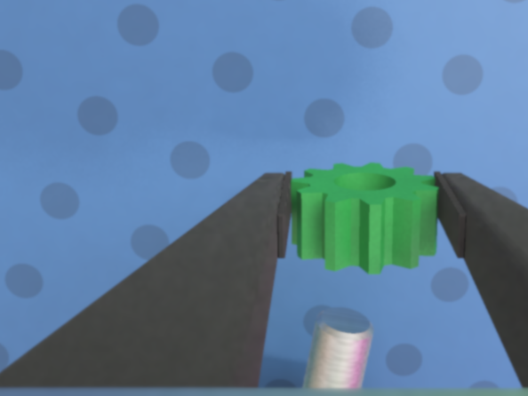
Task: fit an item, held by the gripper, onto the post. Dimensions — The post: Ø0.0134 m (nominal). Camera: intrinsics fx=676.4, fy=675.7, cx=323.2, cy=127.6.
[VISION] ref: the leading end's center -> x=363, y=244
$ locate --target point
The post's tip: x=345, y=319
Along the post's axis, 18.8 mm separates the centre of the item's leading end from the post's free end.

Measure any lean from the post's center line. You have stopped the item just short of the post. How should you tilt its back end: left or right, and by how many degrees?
Right, 10°
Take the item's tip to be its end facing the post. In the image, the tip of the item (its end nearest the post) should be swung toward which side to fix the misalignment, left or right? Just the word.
left
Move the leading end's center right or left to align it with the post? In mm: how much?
0 mm
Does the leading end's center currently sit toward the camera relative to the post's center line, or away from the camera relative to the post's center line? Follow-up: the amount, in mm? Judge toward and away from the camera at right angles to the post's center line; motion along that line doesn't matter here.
Away, 1 mm
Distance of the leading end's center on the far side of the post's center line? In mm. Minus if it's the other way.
1
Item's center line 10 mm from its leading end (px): x=364, y=201
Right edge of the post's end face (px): x=369, y=325
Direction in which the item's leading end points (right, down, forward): [0.00, 0.98, 0.21]
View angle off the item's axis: 68 degrees
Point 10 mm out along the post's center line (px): x=354, y=280
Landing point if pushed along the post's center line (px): x=348, y=319
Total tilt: 10 degrees
